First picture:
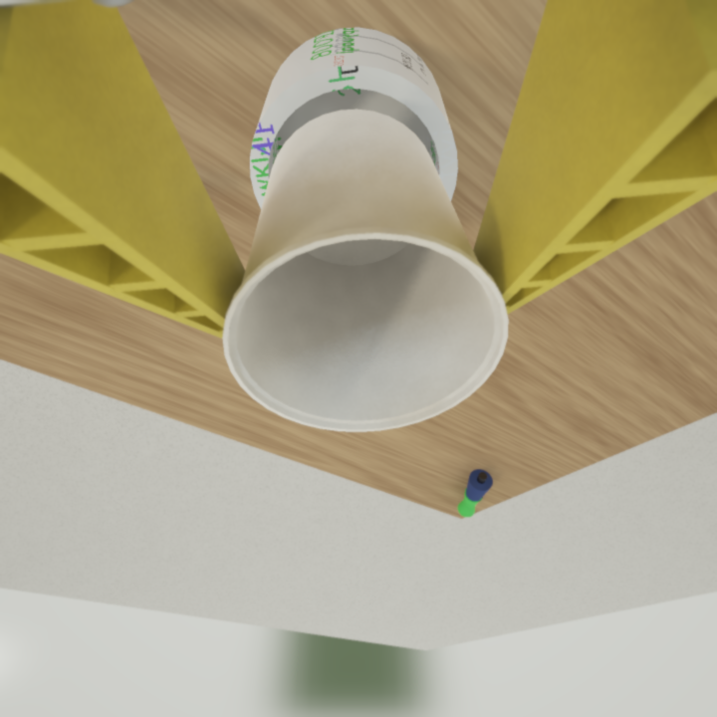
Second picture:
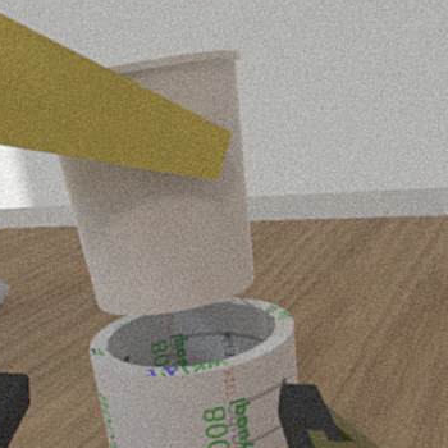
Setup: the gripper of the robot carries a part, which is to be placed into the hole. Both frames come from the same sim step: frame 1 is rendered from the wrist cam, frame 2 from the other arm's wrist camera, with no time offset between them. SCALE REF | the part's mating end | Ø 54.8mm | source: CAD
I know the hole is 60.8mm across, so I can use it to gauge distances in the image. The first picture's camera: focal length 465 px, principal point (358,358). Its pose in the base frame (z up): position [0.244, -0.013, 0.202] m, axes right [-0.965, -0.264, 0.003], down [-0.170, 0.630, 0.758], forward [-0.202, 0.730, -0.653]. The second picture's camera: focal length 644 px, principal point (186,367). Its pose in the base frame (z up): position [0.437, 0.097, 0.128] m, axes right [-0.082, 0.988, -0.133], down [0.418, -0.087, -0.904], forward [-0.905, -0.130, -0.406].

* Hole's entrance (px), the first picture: (353,181)
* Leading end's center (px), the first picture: (353,197)
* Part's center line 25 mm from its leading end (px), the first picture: (357,241)
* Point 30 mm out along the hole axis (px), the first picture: (353,229)
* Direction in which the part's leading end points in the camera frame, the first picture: [-0.05, -0.74, 0.67]
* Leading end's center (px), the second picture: (175,289)
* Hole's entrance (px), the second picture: (190,331)
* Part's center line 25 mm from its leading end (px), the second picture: (162,217)
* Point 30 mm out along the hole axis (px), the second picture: (179,249)
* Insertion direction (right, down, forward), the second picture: [0.13, 0.90, 0.41]
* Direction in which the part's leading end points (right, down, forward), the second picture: [0.16, 0.92, 0.36]
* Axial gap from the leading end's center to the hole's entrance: 17 mm
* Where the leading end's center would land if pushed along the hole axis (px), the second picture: (182,333)
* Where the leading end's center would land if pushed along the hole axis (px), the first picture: (353,172)
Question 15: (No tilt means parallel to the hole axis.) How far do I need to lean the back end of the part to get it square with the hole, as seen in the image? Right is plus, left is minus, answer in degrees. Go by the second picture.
2°
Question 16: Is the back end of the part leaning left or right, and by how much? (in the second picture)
Left, 2°
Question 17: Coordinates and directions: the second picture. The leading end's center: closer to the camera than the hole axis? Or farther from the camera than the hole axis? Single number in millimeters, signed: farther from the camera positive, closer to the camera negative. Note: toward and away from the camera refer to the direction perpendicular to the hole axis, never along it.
0
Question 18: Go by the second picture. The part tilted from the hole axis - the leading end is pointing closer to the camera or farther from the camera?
Closer
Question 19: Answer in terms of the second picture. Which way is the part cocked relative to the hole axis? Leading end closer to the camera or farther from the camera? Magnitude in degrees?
3° closer
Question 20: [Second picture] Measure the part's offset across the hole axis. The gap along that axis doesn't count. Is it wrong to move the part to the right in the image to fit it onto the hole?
No
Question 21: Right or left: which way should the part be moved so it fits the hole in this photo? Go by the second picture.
right
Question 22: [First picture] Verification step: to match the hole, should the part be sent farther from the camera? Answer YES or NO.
YES
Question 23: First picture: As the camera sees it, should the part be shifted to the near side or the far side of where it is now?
the far side
